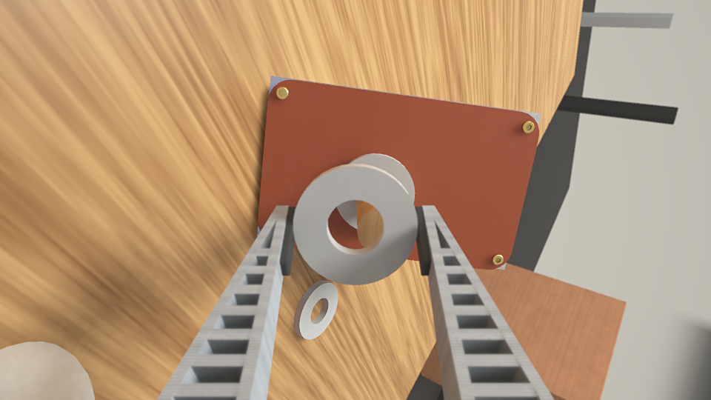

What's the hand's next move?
Shift the grasped piece 7.0 mm right and 6.4 mm to the far side. Then push it straight on.
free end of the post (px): (381, 231)
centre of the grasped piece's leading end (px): (355, 223)
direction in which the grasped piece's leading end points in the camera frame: [0.00, -0.24, 0.97]
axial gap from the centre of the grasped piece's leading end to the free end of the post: 10.1 mm
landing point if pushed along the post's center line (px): (355, 212)
